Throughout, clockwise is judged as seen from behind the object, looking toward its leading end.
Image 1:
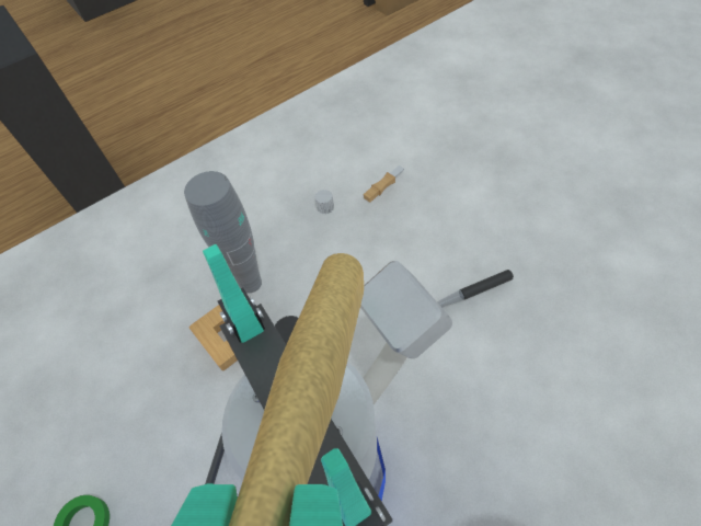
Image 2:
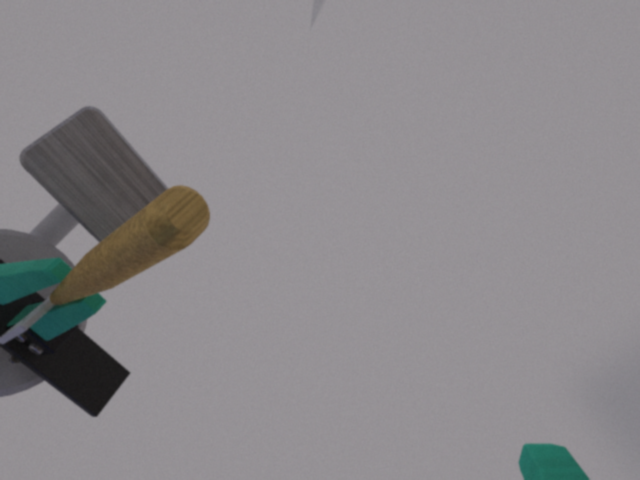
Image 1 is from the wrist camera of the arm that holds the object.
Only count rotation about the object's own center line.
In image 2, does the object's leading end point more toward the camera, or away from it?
Toward
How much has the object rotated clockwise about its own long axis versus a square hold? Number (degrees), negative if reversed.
-3
